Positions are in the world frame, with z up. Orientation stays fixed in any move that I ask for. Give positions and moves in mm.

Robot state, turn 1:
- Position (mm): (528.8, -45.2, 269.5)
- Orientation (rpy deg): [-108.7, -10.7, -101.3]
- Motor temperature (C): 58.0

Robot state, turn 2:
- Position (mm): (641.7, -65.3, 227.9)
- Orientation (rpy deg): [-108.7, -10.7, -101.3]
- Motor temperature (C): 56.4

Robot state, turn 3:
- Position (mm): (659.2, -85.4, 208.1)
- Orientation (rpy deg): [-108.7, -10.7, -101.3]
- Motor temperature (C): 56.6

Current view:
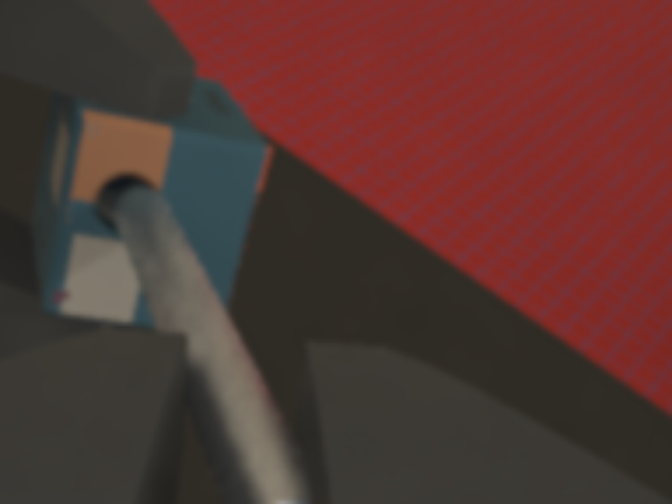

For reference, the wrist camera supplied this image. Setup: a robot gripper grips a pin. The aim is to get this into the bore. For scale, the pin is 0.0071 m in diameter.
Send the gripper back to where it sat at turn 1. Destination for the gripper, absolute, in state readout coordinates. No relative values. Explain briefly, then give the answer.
Now at (659.2, -85.4, 208.1)
Move by (-130.4, 40.2, 61.4)
x: 659.2 - 130.4 = 528.8
y: -85.4 + 40.2 = -45.2
z: 208.1 + 61.4 = 269.5
=> (528.8, -45.2, 269.5)
